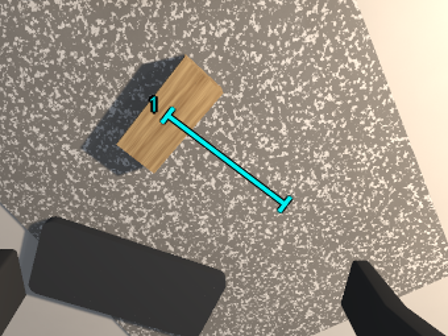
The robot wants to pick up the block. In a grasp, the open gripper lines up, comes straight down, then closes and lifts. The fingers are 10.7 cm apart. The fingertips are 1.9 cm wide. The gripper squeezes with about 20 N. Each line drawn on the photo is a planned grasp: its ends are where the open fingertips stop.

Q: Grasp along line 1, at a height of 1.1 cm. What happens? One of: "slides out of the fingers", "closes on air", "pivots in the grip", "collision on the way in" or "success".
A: collision on the way in
